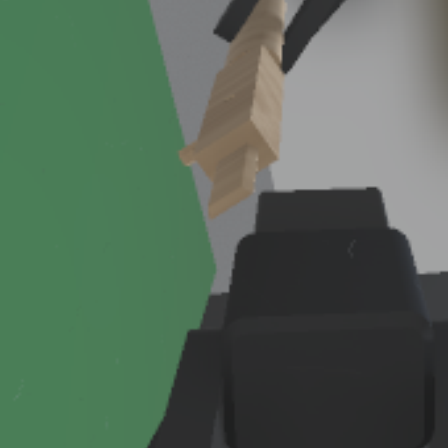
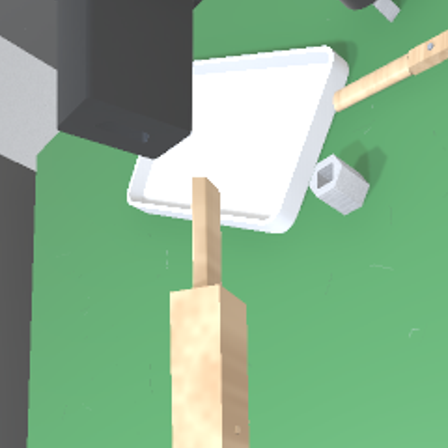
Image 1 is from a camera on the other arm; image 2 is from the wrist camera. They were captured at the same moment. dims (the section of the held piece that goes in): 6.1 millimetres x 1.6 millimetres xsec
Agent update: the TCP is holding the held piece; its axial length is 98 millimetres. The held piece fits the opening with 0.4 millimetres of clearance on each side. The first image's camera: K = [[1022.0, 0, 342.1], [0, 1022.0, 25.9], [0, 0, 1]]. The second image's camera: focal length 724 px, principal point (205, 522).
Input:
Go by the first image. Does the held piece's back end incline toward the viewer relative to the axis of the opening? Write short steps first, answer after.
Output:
Tip at (227, 201)
50 mm back along its center line: (250, 77)
If it were straight, that would be at (249, 97)
The difference has a component of 19.5 px toward the viewer
At about 6.0 px/mm, that's 19.5 / 6.0 = 3.2 mm
Its back end leans asin(3.2 / 50) = 4° that way, so its tip points away from the viewer
=> yes
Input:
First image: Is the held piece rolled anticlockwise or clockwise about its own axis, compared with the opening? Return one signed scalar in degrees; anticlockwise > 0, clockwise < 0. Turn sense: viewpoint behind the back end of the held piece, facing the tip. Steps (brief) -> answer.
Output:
Across its tip, its midline runs from (206, 215) to (249, 188)
Matched to the opening, that would run from (202, 202) to (253, 200)
So it's rolled about 32° clockwise
=> -32
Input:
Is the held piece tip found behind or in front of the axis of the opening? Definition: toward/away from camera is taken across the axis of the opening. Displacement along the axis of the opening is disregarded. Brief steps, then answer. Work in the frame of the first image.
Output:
The first image: tip at (227, 201), opening at (321, 228)
The second image: tip at (207, 185), opening at (124, 131)
Let g be the gap along the axis, d the offset away from the first image's camera, and s the offset to the right in the first image
s ≈ -10.7 mm
In the first image it looks 3.6 mm out along the axis: 0.36 g - 0.93 d - 0.12 s = 3.6
In the second image it looks 5.2 mm out along the axis: 0.91 g + 0.39 d - 0.15 s = 5.2
Solving: g = 4.3 mm, d = -0.8 mm
=> in front
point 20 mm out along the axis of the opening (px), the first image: (318, 172)
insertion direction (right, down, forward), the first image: [0.04, 0.17, -0.98]
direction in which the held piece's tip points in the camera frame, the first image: [0.04, 0.24, -0.97]
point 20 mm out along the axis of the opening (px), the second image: (122, 303)
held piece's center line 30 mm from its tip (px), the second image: (211, 427)
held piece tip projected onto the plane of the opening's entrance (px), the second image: (207, 149)
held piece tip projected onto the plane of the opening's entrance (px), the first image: (225, 215)
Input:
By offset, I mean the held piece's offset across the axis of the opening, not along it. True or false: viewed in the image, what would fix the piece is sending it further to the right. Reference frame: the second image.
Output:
False
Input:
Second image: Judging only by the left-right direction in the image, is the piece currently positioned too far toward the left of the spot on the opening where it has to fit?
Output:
No
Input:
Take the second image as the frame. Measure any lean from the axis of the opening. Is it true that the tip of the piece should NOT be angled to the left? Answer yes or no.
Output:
yes
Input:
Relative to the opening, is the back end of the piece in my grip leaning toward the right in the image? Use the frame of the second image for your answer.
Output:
Yes
